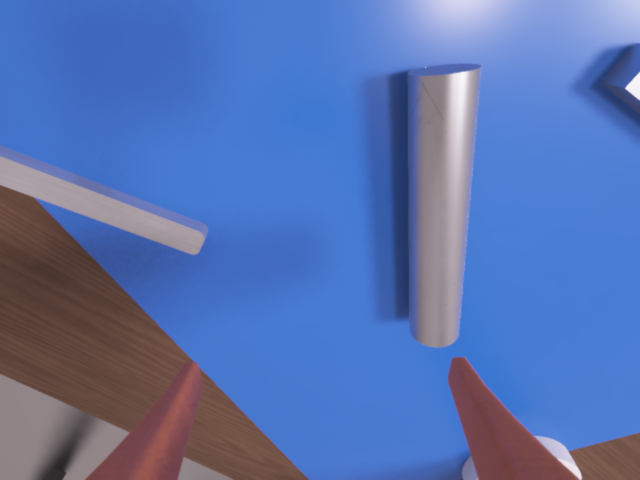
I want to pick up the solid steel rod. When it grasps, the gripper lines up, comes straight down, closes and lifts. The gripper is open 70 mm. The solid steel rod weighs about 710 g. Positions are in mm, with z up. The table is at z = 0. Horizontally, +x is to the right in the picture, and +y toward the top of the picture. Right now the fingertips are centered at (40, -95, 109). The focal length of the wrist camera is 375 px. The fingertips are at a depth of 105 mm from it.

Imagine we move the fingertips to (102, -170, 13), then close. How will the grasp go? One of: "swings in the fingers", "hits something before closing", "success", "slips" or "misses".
swings in the fingers

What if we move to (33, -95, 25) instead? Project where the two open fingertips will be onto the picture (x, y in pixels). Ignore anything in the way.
(233, 230) and (380, 227)

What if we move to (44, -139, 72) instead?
(249, 373) and (414, 370)

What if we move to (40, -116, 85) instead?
(226, 359) and (420, 355)

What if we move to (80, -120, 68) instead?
(335, 334) and (507, 330)

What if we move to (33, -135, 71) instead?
(223, 366) and (389, 362)

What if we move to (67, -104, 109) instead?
(297, 392) and (536, 388)
